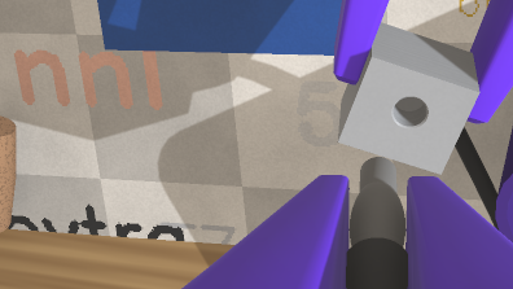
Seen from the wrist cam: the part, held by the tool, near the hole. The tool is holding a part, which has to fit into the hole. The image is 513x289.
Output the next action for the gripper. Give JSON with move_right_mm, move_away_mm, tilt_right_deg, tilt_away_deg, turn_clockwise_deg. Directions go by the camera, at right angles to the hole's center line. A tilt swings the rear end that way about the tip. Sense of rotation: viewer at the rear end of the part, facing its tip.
{"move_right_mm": 6.3, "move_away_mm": 0.2, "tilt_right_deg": 0, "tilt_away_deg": 0, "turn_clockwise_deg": 0}
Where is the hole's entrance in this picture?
[410, 112]
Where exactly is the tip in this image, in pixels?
[378, 171]
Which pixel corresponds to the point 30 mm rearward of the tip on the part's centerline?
[377, 273]
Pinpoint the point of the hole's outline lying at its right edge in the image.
[426, 112]
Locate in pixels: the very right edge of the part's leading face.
[396, 171]
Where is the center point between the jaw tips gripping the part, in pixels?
[377, 223]
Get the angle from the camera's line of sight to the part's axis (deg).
32.5 degrees
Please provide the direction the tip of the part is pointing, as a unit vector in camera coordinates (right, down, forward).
[0.02, -0.51, 0.86]
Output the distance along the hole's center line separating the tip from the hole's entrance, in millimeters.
22.6 mm
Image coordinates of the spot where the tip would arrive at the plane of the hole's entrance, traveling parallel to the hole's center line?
[379, 112]
